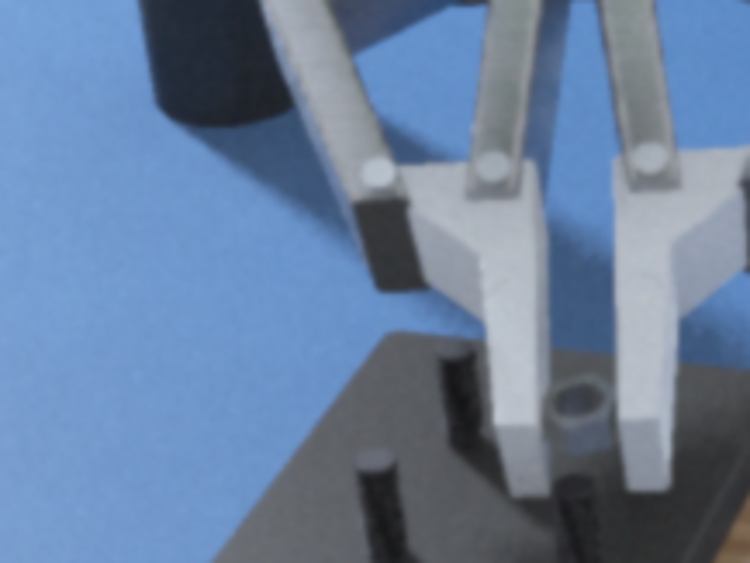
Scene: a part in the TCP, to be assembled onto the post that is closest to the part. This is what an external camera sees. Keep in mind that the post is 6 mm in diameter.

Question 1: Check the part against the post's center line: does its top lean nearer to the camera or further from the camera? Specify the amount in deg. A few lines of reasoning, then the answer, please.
If it were straight, the part would be seen about 58° from end-on
It's seen about 51° from end-on
Its top leans 58 - 51 = 7° nearer to the camera, so its bottom points further from the camera
So: 7° nearer
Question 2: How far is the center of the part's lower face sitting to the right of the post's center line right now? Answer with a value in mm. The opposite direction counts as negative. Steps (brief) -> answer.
Bottom at (584, 430), post at (572, 485)
Gap along the axis ≈ 5.8 mm
Pushed straight on, it lands at (588, 468)
Its miss has a component of 16.6 px to the right
Scale that way ≈ 7.69 px/mm
Offset = 16.6 / 7.69 = 2.2 mm
So: 2.2
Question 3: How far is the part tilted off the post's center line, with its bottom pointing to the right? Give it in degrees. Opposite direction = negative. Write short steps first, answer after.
Bottom at (584, 430)
10 mm back along its center line: (572, 371)
If it were straight, that would be at (578, 364)
The difference has a component of 6.8 px to the left
At about 7.86 px/mm, that's 6.8 / 7.86 = 0.9 mm
Its top leans asin(0.9 / 10) = 5° that way, so its bottom points to the right
So: 5
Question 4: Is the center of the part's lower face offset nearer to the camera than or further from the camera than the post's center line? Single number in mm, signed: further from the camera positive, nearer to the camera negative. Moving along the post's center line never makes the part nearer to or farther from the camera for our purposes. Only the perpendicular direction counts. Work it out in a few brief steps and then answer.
Bottom at (584, 430), post at (572, 485)
Gap along the axis ≈ 5.8 mm
Pushed straight on, it lands at (588, 468)
Its miss has a component of 15.5 px further from the camera
Scale that way ≈ 4.17 px/mm
Offset = 15.5 / 4.17 = 3.7 mm
So: 3.7
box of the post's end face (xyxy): [550, 472, 595, 497]
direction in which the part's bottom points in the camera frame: [0.16, 0.70, 0.69]
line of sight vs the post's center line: 57°
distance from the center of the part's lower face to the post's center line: 4.3 mm
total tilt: 9°
